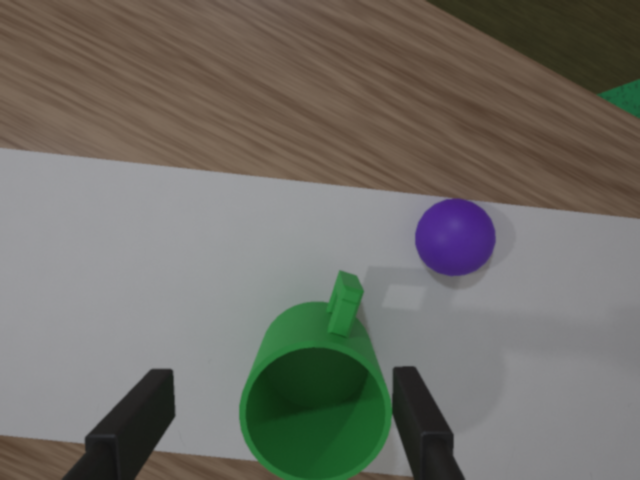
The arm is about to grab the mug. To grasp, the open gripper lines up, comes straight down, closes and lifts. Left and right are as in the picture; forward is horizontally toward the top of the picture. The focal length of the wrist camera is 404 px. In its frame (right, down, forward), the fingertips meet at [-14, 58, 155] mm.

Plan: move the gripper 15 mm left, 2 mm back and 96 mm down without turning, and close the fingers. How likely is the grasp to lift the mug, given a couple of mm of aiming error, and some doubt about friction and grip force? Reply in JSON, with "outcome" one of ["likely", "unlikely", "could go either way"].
{"outcome": "unlikely"}

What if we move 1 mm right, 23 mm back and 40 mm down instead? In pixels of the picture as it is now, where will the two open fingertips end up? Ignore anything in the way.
[208, 396] and [378, 395]
